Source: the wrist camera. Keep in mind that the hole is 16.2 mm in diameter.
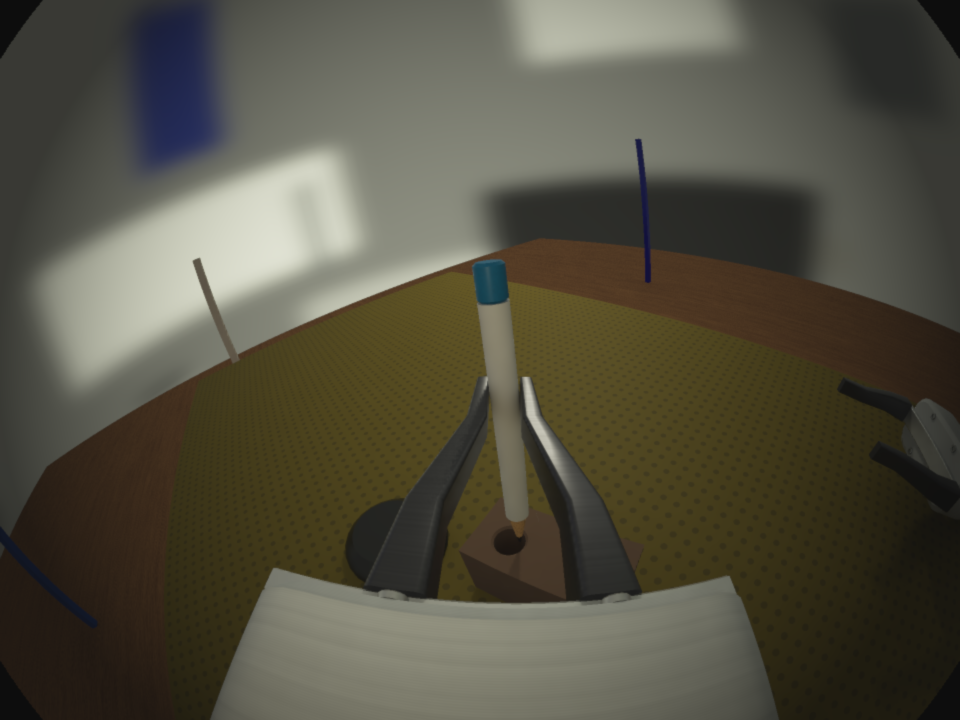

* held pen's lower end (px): (520, 541)
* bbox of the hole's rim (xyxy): [493, 527, 525, 554]
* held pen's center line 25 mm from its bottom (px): (516, 507)
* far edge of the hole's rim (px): (506, 527)
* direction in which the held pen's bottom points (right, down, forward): [0.13, 0.92, 0.38]
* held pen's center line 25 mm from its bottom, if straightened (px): (514, 512)
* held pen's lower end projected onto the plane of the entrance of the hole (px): (520, 544)
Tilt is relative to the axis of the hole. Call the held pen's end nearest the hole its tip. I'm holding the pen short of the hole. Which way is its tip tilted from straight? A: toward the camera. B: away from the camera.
A
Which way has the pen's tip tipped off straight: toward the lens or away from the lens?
Toward the lens, by 6°.
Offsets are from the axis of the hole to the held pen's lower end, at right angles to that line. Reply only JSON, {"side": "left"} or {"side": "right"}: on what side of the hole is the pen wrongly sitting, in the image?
{"side": "right"}
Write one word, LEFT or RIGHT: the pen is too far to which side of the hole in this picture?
RIGHT
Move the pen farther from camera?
Yes
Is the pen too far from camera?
No
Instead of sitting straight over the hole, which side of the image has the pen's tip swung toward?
Left
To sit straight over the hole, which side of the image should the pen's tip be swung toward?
Right
